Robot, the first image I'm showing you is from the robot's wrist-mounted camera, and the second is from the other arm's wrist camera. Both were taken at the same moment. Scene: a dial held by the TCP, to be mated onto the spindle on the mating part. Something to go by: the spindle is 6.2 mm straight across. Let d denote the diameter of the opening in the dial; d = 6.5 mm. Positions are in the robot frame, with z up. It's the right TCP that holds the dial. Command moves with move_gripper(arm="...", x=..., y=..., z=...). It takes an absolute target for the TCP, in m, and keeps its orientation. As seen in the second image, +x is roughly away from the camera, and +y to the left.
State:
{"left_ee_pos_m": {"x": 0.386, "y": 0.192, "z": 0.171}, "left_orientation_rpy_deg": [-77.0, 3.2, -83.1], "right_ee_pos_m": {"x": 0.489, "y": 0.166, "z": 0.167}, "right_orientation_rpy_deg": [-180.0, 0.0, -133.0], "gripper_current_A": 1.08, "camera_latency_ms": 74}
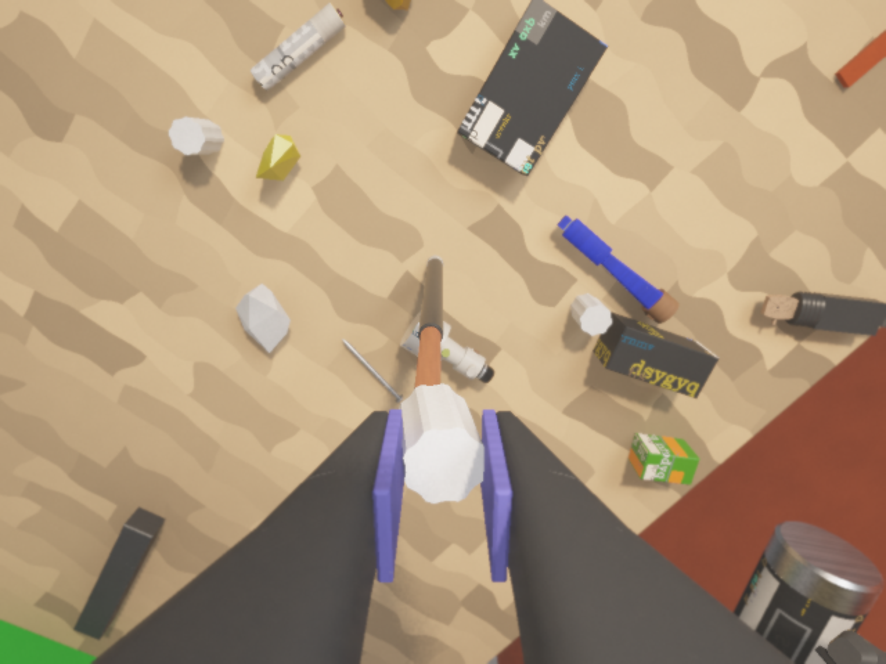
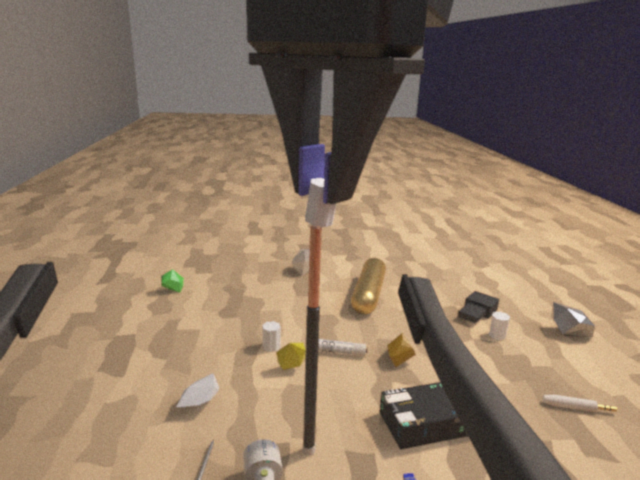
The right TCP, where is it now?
{"x": 0.489, "y": 0.166, "z": 0.167}
